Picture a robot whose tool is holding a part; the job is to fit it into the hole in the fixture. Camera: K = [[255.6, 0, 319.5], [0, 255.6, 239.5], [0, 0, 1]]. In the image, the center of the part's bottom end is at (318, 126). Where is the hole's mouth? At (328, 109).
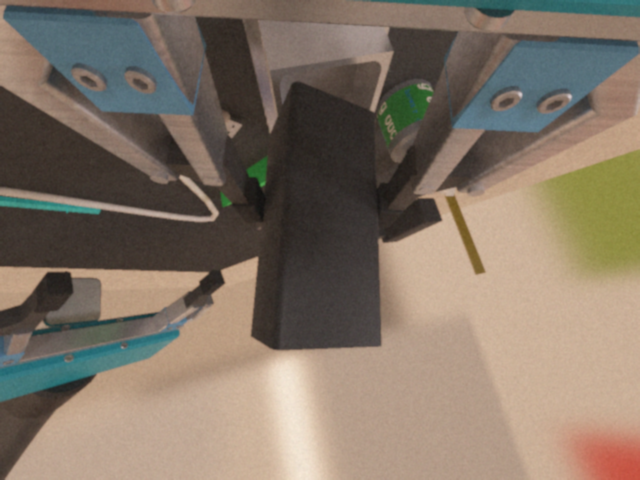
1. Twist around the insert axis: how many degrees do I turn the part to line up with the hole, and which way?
23°, counterclockwise
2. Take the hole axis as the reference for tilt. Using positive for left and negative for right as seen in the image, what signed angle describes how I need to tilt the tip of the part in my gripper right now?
15°
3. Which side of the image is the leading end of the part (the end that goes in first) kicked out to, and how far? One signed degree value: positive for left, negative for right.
-15°
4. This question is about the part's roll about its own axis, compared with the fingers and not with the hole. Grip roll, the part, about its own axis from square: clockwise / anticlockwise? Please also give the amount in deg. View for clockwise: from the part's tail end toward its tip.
Clockwise, 23°
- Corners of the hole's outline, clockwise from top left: (278, 75), (384, 59), (363, 131), (288, 145)
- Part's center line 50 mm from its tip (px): (315, 223)
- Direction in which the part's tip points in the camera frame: [0.03, -0.97, 0.26]
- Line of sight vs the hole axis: 50°
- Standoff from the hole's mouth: 8.5 mm
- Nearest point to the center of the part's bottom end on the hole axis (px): (333, 123)
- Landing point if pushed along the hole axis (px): (315, 112)
